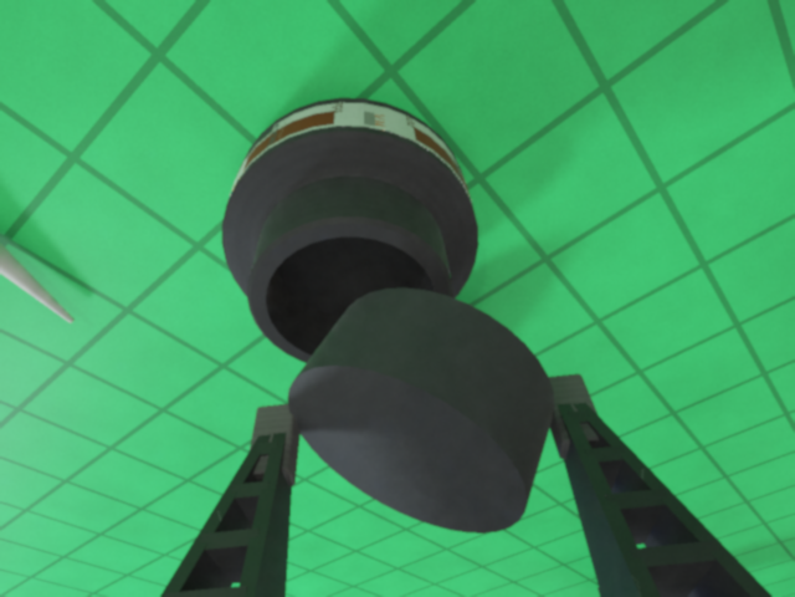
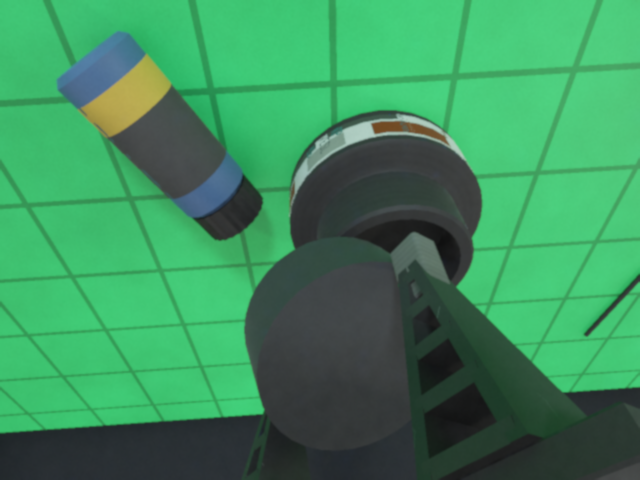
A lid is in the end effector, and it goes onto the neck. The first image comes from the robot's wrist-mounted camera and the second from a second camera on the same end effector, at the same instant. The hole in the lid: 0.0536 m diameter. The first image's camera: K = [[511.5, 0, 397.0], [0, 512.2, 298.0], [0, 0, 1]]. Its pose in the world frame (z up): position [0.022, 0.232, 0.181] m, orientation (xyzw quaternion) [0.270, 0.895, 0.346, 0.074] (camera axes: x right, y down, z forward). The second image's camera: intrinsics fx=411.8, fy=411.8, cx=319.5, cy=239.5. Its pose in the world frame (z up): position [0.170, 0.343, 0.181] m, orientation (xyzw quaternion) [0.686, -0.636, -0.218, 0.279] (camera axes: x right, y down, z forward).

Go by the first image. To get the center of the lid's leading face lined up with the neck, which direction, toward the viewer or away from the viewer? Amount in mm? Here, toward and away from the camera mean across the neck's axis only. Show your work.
The first image: leading end at (439, 376), neck at (351, 306)
The second image: leading end at (332, 321), neck at (397, 268)
Let g be the gap along the axis, d the offset away from the first image's camera, and s the offset to the right in the first image
s ≈ 20.8 mm
In the first image it looks 17.2 mm out along the axis: 0.67 g + 0.74 d - 0.09 s = 17.2
In the second image it looks 11.3 mm out along the axis: 0.73 g - 0.54 d + 0.41 s = 11.3
Solving: g = 13.7 mm, d = 13.4 mm
Answer: 13.4 mm toward

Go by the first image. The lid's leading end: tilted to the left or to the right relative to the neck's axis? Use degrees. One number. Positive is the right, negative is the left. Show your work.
Leading end at (439, 376)
20 mm back along its center line: (406, 441)
If it were straight, that would be at (449, 445)
The difference has a component of 42.4 px to the left
At about 4.45 px/mm, that's 42.4 / 4.45 = 9.5 mm
Its back end leans asin(9.5 / 20) = 28° that way, so its leading end points to the right
Answer: 28

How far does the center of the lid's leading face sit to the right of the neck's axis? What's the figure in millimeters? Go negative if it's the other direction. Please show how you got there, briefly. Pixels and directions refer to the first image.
Leading end at (439, 376), neck at (351, 306)
Gap along the axis ≈ 13.6 mm
Pushed straight on, it lands at (433, 337)
Its miss has a component of 79.2 px to the right
Scale that way ≈ 3.8 px/mm
Offset = 79.2 / 3.8 = 20.8 mm
Answer: 20.8

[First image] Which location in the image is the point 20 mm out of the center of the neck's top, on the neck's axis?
(350, 366)

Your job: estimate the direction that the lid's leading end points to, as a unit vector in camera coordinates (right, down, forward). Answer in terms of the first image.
[0.43, -0.63, 0.65]

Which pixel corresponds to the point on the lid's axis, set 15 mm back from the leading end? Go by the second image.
(348, 344)

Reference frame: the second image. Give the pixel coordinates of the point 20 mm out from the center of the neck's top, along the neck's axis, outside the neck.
(410, 315)

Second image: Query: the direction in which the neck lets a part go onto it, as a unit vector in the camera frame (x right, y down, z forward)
[-0.05, -0.66, 0.75]

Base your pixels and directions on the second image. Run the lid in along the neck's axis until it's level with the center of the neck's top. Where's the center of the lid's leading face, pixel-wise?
(329, 289)
